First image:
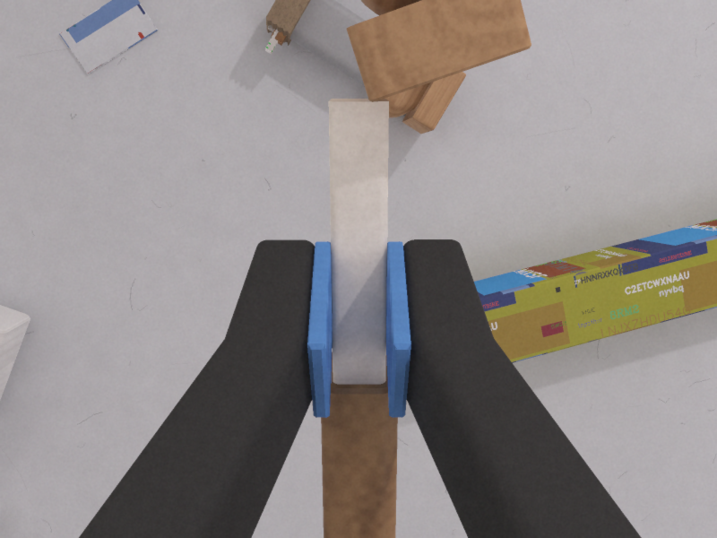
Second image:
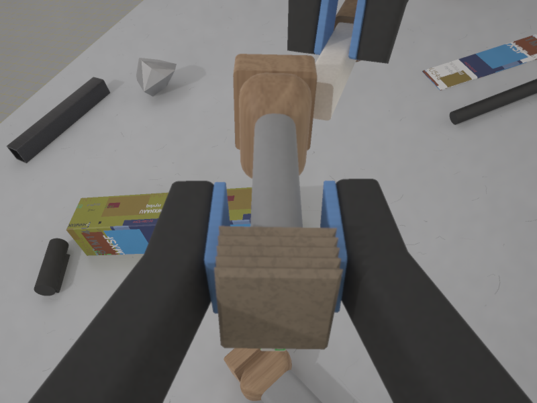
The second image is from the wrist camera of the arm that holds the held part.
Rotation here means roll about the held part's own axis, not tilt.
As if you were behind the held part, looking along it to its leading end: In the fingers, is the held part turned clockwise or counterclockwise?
Clockwise
